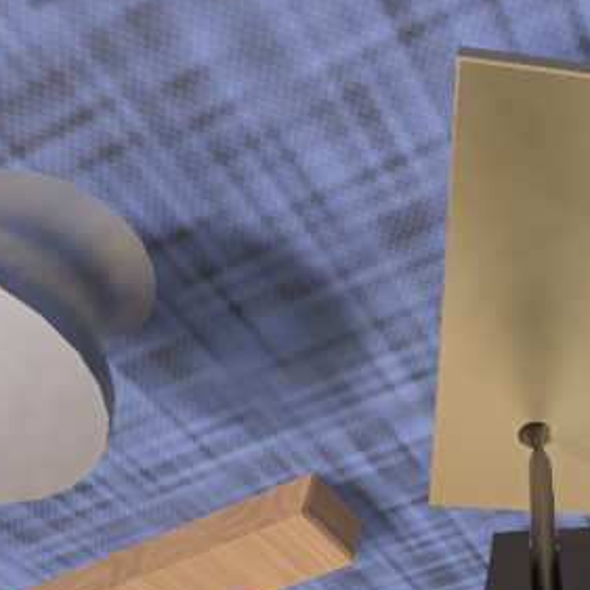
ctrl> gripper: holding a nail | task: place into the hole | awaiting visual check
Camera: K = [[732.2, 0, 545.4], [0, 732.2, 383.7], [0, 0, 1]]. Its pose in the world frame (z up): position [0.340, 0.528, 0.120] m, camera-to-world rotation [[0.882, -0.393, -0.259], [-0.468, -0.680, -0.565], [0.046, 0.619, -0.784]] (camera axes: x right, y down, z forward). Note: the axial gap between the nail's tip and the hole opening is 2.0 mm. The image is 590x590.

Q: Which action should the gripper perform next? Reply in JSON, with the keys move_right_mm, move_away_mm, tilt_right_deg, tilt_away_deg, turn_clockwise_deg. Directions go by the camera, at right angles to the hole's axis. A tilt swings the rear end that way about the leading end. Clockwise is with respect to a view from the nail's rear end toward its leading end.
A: {"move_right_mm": -0.5, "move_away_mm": 0.3, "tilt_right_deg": 0, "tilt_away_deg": 0, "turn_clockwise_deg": 0}

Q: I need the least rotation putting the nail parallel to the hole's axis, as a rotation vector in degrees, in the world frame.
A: [0, 0, 0]

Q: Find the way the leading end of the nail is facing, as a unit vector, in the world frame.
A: [0.00, 0.00, -1.00]

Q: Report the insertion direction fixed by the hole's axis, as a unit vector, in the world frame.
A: [0.00, 0.00, -1.00]

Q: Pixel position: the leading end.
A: (538, 440)

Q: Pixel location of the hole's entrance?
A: (535, 435)

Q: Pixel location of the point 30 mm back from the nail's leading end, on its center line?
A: (545, 571)

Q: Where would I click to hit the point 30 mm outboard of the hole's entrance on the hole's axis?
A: (542, 562)

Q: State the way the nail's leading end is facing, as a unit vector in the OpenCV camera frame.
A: [-0.05, -0.62, 0.78]

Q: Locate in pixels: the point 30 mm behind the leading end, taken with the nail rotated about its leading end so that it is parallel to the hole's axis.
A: (545, 571)

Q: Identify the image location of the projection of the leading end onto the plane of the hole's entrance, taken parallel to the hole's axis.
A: (537, 433)

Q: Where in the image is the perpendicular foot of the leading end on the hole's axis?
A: (535, 442)
